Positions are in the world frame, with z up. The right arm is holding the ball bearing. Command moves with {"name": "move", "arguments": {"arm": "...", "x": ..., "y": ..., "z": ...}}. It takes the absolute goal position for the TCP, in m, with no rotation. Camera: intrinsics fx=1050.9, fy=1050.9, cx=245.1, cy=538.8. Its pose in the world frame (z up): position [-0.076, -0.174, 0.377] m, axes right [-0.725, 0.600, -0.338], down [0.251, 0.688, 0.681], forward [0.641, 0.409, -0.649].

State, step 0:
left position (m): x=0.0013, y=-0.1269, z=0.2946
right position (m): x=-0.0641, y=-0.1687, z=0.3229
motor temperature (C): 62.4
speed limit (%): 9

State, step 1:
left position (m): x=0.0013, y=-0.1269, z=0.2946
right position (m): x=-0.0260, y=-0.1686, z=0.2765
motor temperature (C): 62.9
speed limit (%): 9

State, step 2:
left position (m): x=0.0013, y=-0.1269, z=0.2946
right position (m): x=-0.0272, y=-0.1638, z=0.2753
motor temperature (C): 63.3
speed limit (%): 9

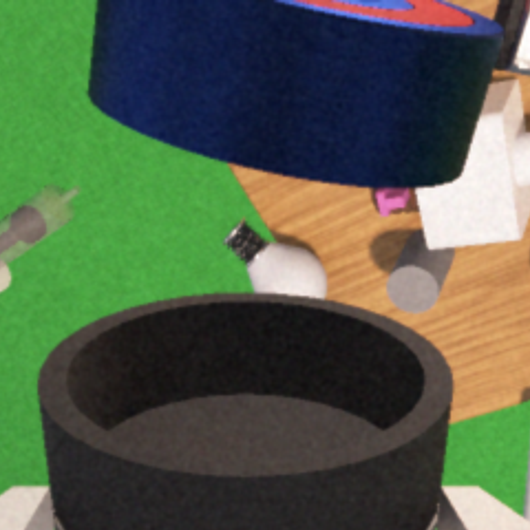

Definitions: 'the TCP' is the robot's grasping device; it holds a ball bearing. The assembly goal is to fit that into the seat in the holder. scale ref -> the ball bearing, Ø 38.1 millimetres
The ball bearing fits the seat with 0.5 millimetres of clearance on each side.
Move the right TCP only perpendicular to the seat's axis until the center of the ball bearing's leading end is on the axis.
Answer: {"name": "move", "arguments": {"arm": "right", "x": -0.0267, "y": -0.1655, "z": 0.2810}}

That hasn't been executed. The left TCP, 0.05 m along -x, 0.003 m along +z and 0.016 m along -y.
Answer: {"name": "move", "arguments": {"arm": "left", "x": -0.0487, "y": -0.1429, "z": 0.2976}}
